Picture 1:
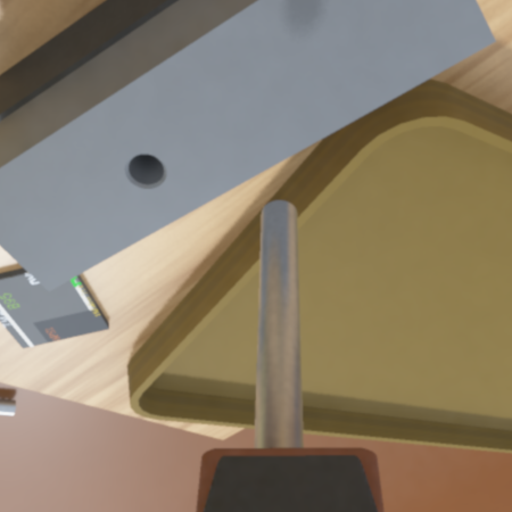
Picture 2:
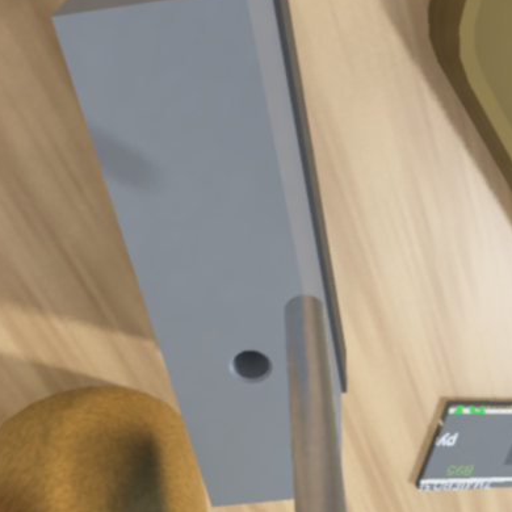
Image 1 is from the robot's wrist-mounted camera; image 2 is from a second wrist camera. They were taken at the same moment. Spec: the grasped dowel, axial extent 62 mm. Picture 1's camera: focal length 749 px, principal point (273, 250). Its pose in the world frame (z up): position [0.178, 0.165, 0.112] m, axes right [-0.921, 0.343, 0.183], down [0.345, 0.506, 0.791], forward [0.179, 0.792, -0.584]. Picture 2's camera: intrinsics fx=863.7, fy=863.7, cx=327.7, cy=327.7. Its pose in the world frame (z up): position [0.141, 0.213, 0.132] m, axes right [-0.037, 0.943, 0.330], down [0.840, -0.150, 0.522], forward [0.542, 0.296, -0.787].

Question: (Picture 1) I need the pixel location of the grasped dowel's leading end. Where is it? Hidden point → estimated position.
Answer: (279, 214)

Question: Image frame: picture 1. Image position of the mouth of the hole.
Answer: (145, 171)

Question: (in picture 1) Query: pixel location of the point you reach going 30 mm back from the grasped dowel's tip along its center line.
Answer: (278, 404)

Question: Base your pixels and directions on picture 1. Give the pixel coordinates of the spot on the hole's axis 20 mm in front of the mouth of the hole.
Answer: (123, 257)

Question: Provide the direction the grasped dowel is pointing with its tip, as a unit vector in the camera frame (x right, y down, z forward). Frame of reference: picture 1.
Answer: [0.01, -0.67, 0.75]

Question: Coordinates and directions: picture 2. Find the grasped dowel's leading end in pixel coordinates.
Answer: (304, 311)

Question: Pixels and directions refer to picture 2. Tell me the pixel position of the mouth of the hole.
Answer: (250, 366)

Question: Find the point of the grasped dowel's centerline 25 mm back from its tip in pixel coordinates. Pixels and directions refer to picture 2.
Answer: (318, 477)

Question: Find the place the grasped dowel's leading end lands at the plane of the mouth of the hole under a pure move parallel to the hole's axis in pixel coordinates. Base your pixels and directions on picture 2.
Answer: (306, 260)

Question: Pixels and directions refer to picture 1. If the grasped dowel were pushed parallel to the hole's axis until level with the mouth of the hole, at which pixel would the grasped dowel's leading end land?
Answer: (278, 171)

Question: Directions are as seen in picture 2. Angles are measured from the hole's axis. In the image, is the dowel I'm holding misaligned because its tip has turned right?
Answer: No

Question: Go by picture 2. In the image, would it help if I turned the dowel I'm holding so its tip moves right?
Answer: Yes

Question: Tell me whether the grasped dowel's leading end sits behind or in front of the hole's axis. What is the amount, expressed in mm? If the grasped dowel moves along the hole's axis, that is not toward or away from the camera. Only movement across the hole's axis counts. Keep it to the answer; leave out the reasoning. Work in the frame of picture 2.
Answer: In front, 18 mm

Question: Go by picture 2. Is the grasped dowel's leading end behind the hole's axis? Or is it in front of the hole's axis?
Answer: In front

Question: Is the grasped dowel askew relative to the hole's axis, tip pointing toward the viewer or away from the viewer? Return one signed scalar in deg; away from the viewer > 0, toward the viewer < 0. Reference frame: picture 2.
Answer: -2

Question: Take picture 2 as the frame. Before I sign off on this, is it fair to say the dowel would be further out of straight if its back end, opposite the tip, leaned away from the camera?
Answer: Yes

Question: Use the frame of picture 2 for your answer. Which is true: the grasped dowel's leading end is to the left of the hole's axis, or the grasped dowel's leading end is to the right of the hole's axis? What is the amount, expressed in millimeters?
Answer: Right, 6 mm

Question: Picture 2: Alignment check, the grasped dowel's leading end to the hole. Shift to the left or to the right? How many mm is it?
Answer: Left, 6 mm
